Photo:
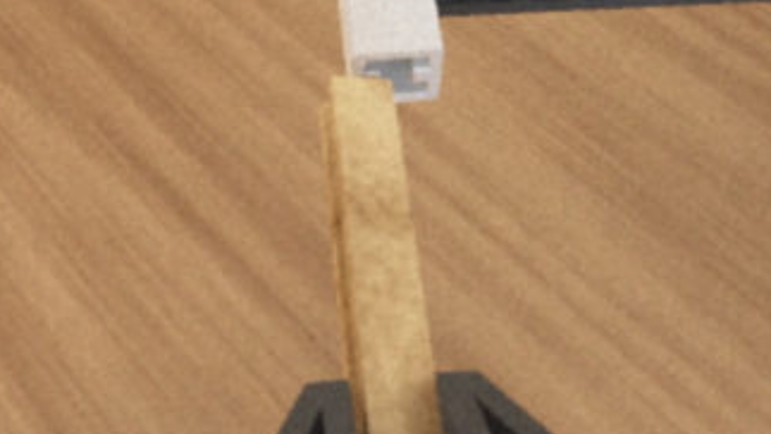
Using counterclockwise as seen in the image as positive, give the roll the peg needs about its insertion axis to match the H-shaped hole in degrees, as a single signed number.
13.1
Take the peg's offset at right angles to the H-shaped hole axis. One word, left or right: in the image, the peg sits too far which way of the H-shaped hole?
left
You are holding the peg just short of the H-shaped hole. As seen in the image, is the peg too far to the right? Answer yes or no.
No
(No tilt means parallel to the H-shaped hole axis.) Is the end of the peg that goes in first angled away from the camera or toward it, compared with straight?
away
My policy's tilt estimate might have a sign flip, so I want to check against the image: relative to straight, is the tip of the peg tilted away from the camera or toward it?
The tip is tilted away from the camera.
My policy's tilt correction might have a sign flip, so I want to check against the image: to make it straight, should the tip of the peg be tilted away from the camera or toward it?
The tip should be tilted toward the camera.
